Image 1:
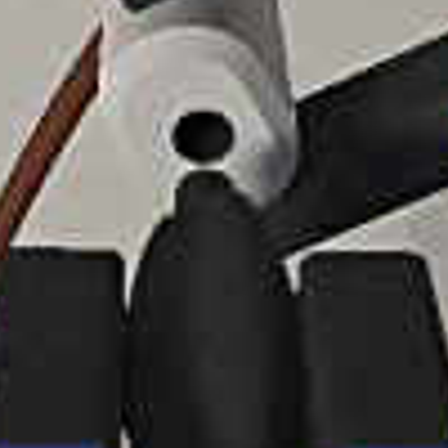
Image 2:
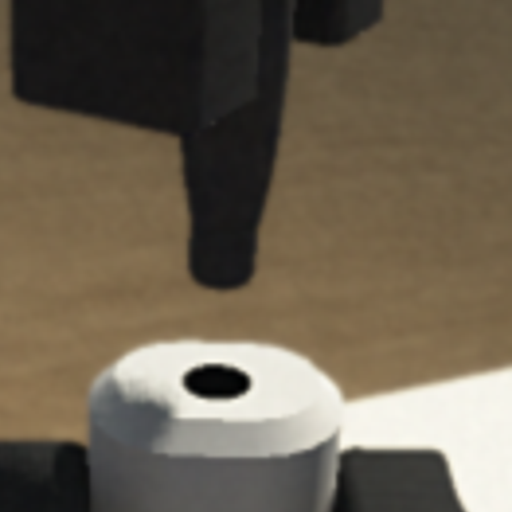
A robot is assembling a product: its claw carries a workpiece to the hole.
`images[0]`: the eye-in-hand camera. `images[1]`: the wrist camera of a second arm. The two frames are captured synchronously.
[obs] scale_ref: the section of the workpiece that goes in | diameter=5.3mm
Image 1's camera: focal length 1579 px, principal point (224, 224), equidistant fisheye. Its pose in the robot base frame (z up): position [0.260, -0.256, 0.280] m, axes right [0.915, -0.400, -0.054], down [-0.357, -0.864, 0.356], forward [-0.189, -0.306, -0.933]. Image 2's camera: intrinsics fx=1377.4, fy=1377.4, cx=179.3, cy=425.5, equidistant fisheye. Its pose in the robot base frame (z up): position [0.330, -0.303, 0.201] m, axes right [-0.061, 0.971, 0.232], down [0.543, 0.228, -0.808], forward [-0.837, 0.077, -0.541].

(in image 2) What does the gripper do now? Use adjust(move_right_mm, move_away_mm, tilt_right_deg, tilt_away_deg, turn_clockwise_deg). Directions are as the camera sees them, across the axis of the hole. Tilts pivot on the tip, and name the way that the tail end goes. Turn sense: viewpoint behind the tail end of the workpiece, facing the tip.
adjust(0.0, 0.0, 0, 0, 0)
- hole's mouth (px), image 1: (203, 137)
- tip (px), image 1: (205, 190)
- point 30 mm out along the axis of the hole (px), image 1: (211, 330)
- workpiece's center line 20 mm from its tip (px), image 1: (211, 326)
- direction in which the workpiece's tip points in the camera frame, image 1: [-0.03, -0.53, 0.85]
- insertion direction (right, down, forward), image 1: [-0.03, -0.53, 0.85]
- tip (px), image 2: (221, 277)
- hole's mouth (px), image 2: (216, 381)
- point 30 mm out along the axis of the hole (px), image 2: (232, 23)
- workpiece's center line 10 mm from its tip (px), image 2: (226, 158)
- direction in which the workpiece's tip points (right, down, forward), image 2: [-0.02, 0.84, 0.55]
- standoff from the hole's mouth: 9 mm
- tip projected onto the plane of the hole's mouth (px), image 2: (216, 381)
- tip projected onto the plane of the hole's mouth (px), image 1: (203, 137)
